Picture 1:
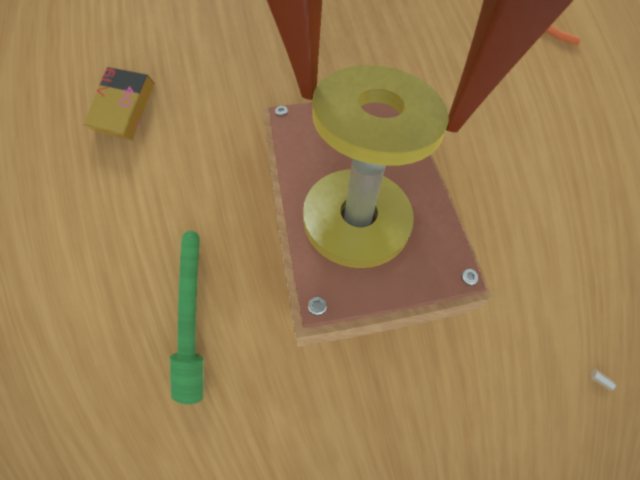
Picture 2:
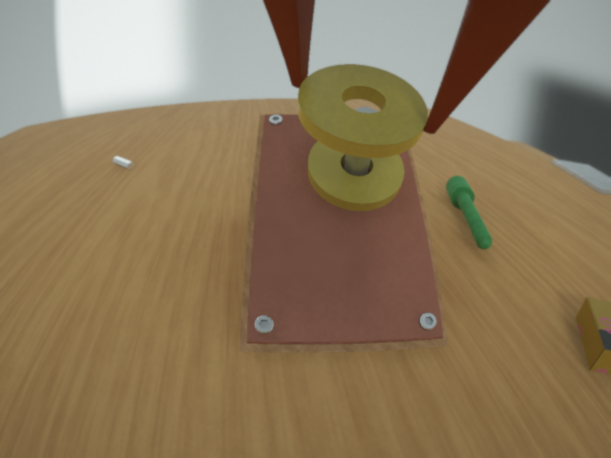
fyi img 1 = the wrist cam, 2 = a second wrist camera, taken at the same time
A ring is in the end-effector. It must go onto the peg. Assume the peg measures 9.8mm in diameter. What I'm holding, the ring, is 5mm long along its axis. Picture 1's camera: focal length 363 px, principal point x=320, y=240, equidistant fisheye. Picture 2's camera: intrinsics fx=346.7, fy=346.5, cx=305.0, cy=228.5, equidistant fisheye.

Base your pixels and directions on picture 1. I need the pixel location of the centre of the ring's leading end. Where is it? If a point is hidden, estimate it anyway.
x=379, y=116
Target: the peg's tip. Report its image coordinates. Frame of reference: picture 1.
x=368, y=162
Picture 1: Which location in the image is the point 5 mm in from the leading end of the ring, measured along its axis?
x=381, y=103
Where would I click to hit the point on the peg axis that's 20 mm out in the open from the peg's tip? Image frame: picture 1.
x=378, y=109
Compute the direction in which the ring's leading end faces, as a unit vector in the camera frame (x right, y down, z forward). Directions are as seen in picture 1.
[-0.02, 0.49, 0.87]
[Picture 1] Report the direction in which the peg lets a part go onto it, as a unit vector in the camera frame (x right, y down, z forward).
[-0.02, 0.50, 0.87]
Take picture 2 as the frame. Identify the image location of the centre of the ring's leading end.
x=361, y=112
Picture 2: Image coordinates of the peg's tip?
x=367, y=115
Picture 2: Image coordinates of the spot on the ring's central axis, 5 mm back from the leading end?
x=364, y=99
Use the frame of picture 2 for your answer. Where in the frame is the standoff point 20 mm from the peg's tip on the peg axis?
x=377, y=67
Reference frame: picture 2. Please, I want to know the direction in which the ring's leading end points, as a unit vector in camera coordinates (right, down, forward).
[-0.04, 0.51, 0.86]
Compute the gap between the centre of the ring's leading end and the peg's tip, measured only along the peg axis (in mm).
9.3 mm
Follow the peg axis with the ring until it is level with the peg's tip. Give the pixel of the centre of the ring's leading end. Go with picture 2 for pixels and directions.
x=357, y=134
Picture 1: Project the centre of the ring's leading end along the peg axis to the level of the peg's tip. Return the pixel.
x=374, y=139
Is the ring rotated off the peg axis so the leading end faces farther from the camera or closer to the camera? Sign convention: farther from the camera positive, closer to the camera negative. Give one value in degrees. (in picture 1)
+1
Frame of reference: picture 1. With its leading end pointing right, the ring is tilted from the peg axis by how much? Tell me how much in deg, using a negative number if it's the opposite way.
0
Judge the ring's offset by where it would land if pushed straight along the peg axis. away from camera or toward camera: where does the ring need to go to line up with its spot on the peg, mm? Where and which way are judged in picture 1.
toward camera, 10.2 mm
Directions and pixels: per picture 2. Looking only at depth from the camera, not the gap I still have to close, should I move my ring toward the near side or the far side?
Toward the far side.
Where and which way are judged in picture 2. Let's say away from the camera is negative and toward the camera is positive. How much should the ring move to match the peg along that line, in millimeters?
-10.0 mm
